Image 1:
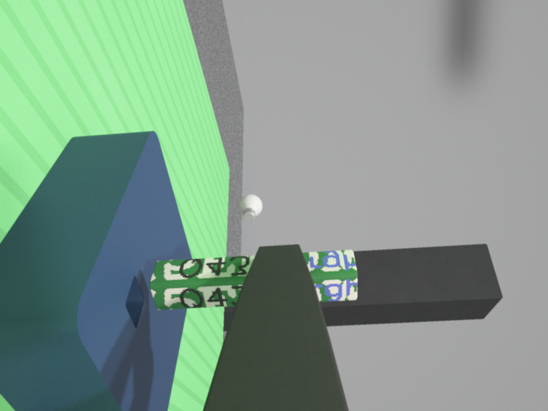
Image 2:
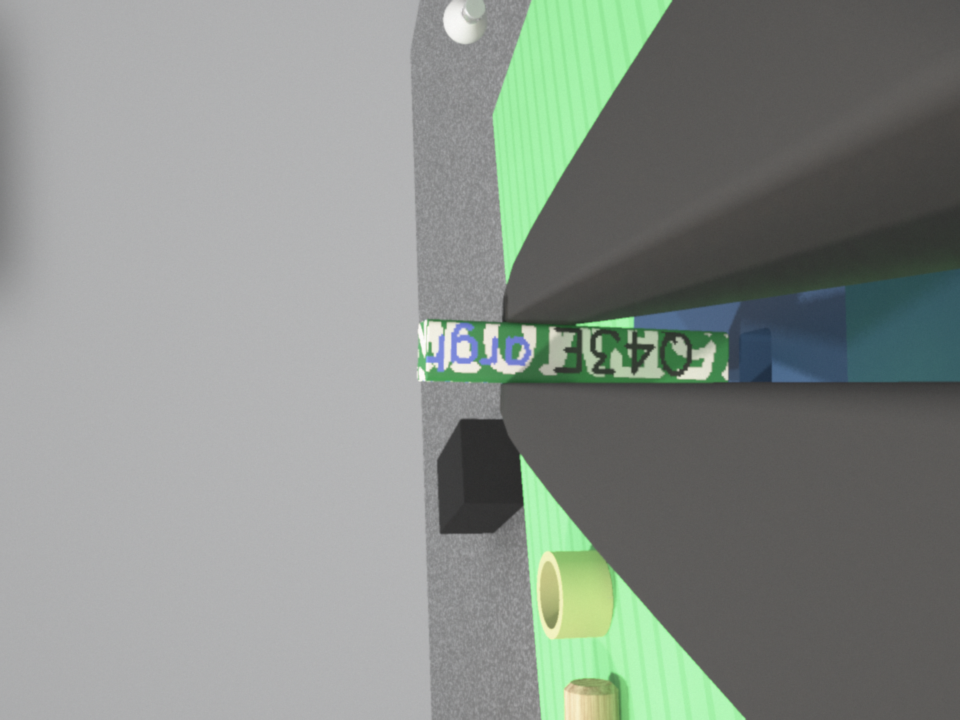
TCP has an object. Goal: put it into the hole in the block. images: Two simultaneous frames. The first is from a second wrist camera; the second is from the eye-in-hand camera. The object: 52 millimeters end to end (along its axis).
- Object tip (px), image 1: (157, 285)
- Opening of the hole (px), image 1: (135, 301)
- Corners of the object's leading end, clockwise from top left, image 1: (157, 258), (165, 285), (157, 312), (148, 285)
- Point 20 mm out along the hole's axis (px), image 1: (212, 297)
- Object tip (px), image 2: (714, 360)
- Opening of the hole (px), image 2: (754, 359)
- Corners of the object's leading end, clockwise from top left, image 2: (701, 334), (729, 331), (728, 389), (700, 388)
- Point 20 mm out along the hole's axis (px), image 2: (645, 355)
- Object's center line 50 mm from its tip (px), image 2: (432, 351)
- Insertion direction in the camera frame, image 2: [0.98, 0.03, 0.22]
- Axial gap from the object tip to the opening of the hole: 4.5 mm
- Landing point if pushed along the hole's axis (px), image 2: (738, 361)
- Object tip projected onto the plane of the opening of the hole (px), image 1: (140, 286)

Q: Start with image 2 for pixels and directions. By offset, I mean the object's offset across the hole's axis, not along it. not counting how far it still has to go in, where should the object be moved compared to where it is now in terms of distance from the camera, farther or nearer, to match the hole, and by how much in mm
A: nearer, 5.3 mm

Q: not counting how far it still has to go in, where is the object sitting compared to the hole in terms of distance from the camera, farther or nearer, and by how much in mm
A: farther, 5.3 mm

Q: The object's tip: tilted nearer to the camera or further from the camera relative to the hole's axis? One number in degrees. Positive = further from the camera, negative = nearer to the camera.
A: 0

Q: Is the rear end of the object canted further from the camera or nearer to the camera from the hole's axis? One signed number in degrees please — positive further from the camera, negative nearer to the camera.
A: 0

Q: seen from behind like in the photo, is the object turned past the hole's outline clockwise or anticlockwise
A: clockwise

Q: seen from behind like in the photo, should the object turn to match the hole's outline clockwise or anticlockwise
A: anticlockwise

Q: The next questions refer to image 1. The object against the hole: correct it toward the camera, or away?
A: toward the camera

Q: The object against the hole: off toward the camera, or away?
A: away
